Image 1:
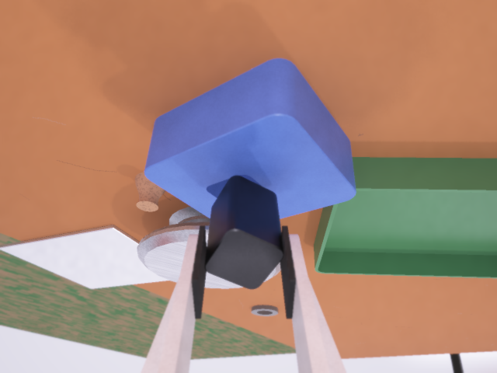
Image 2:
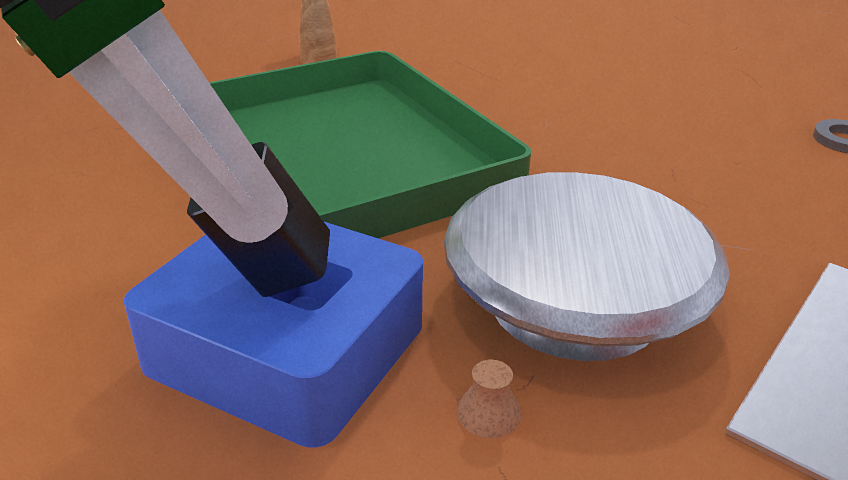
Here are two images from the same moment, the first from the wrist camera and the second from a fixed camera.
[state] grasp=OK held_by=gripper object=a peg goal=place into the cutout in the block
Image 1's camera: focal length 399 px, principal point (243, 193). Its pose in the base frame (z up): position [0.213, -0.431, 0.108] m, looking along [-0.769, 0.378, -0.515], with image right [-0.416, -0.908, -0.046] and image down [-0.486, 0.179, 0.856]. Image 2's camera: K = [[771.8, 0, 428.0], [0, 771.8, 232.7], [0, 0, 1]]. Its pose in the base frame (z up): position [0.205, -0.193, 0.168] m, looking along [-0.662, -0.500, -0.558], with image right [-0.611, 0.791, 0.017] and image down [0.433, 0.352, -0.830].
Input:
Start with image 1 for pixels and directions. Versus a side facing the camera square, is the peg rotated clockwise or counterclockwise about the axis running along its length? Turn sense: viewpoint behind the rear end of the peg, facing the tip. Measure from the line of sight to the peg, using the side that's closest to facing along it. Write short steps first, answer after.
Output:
Across its tip, its midline runs from (221, 192) to (265, 213)
Square to the camera, that would run from (218, 203) to (269, 203)
So it's rolled about 29° clockwise
So: clockwise

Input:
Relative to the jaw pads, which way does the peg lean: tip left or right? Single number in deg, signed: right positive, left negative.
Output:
0

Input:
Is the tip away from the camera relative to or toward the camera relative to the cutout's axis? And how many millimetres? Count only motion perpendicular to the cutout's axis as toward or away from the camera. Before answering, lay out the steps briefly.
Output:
Image 1: tip at (243, 203), cutout at (239, 192)
Image 2: tip at (296, 262), cutout at (305, 280)
Let g be the gap along the axis, d the offset away from image 1's camera, and s the offset to the right in image 1
s ≈ 2.5 mm
In image 1 it looks 4.8 mm out along the axis: 0.86 g + 0.52 d = 4.8
In image 2 it looks -2.6 mm across the axis (right is positive): 0.96 d - 0.26 s = -2.6
Solving: g = 6.8 mm, d = -2.0 mm
So: toward, 2.0 mm

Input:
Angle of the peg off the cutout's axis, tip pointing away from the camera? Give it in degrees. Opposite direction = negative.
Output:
27

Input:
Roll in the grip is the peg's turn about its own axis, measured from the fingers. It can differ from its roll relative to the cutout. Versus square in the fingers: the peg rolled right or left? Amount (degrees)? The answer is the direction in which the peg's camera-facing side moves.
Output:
right, 29 degrees

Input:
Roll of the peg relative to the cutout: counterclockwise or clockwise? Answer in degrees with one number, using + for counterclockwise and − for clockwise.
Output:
26

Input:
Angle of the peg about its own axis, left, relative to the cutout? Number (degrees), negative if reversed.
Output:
26

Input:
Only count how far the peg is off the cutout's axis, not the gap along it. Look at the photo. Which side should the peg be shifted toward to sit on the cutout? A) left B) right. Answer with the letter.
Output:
A
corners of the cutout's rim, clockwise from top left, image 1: (202, 188), (246, 172), (275, 197), (233, 210)
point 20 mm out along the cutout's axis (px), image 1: (237, 229)
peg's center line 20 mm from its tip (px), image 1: (243, 228)
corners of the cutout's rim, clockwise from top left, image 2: (251, 290), (296, 250), (357, 271), (315, 313)
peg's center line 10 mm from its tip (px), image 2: (280, 243)
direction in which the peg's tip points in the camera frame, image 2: [0.40, 0.65, 0.64]
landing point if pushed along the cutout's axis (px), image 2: (297, 278)
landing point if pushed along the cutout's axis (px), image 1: (244, 191)

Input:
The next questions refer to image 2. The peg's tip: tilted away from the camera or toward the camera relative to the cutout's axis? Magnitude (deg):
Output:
away, 6 degrees

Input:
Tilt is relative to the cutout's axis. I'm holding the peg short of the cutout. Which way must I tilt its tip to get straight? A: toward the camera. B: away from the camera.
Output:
A
